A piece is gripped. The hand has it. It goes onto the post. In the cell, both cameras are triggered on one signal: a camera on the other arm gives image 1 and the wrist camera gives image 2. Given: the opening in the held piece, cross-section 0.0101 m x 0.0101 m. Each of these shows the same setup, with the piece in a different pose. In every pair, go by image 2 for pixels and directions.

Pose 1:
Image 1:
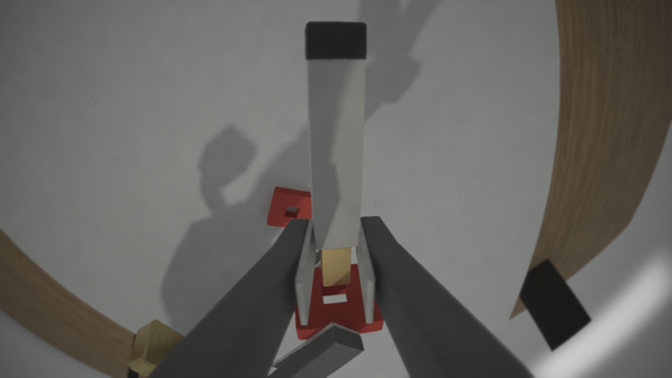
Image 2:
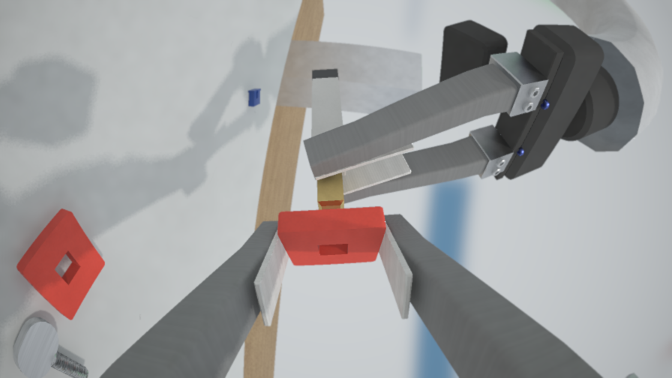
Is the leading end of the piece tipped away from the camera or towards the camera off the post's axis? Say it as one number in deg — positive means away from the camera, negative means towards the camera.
0
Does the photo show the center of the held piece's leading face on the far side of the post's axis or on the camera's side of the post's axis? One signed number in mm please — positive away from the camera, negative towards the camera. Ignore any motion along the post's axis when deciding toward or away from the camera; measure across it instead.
0.0
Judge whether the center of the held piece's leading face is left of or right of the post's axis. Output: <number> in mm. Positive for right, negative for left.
0.0
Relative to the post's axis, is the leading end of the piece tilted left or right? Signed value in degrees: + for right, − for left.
0
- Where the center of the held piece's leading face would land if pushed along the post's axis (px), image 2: [331, 210]
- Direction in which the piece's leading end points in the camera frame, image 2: [-0.05, -0.83, 0.55]

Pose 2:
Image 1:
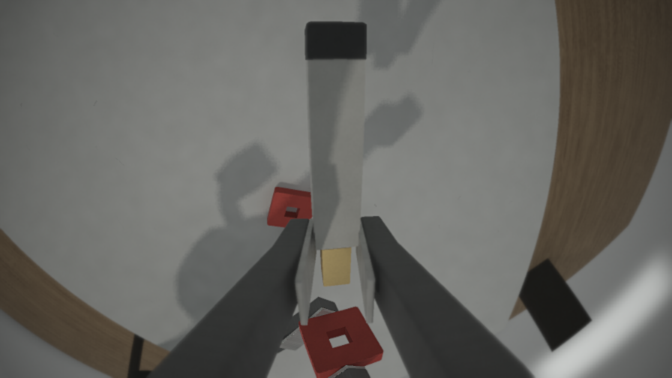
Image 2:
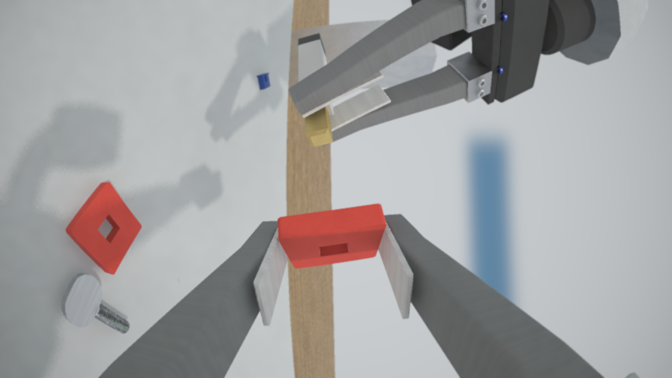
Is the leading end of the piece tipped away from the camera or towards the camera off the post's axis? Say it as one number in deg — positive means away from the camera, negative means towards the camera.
1
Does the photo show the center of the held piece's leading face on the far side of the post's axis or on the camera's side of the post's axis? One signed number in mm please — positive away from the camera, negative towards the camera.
1.5
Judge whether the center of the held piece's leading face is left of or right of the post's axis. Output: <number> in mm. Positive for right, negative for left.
0.9
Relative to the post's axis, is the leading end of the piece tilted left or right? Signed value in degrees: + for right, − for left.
-2
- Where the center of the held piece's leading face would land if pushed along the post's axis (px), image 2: [322, 142]
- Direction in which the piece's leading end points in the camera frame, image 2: [-0.15, -0.84, 0.53]

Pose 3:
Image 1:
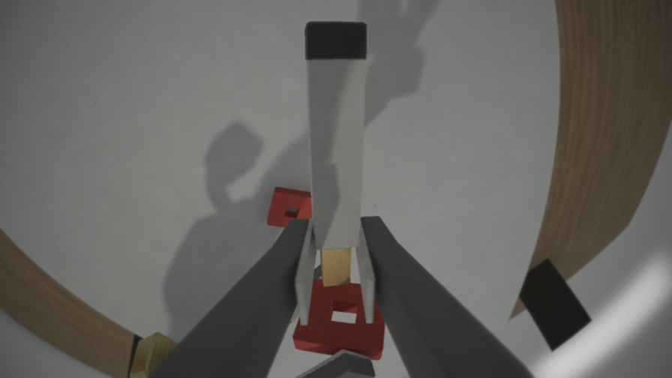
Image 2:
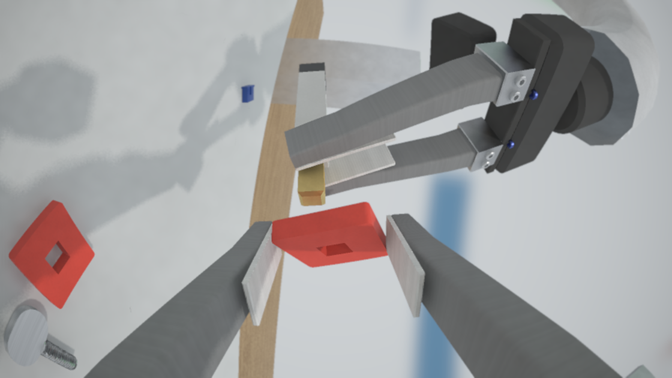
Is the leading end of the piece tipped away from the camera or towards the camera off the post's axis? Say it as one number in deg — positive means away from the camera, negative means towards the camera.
-1
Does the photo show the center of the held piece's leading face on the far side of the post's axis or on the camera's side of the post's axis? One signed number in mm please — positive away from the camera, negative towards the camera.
1.8
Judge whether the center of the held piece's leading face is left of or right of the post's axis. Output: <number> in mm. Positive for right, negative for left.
7.6
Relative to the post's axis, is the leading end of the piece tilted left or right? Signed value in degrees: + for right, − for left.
0
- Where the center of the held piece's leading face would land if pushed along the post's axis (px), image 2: [332, 203]
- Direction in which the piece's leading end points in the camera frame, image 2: [-0.05, -0.84, 0.54]

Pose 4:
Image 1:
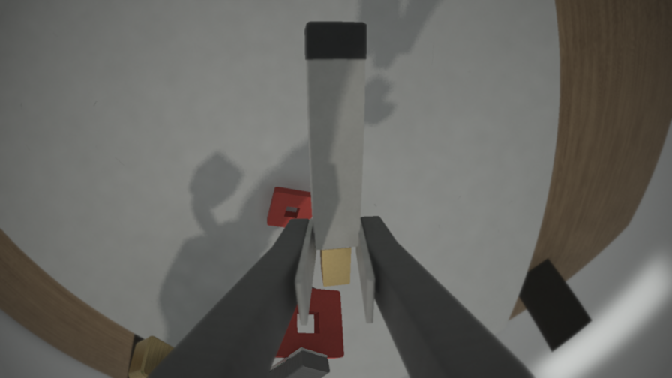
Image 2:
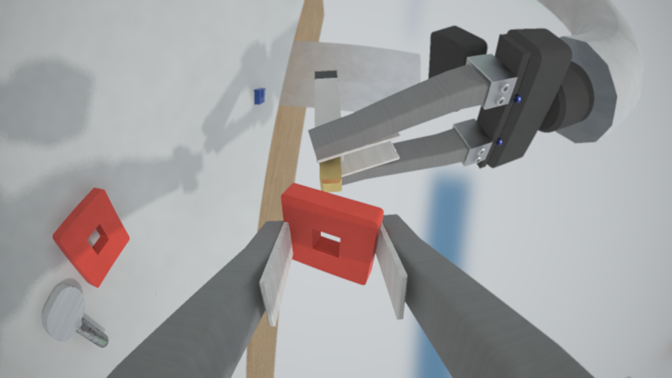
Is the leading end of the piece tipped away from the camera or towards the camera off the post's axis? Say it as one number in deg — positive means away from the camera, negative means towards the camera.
22
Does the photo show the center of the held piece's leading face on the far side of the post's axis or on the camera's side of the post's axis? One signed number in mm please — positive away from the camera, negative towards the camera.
-11.8
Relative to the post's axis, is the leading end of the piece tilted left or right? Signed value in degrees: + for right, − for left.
25
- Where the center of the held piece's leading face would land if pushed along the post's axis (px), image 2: [331, 171]
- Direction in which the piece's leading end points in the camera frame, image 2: [0.39, -0.53, 0.75]
